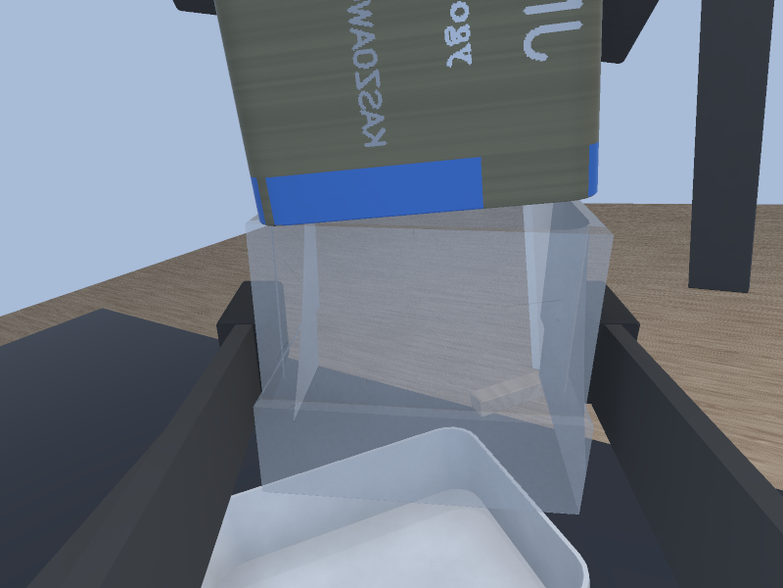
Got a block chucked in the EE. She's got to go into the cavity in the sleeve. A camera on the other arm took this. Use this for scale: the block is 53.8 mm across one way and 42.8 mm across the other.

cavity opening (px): [429, 196]
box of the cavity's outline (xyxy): [259, 173, 598, 230]
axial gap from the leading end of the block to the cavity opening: 3.8 mm
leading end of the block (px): [426, 186]
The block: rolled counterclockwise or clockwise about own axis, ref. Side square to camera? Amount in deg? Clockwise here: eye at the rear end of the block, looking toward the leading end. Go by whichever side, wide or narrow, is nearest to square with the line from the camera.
clockwise, 3°
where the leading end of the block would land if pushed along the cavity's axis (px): [425, 205]
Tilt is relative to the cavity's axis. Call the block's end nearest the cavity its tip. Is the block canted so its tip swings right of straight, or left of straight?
Right
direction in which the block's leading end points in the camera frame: [0.11, 0.92, 0.37]
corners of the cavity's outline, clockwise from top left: [259, 221], [318, 173], [550, 178], [598, 230]
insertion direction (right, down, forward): [0.00, 0.93, 0.38]
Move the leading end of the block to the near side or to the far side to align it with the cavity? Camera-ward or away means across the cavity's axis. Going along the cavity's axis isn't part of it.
far side
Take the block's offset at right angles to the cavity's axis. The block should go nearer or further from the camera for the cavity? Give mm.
Further, 8.3 mm.
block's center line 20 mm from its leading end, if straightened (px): [429, 70]
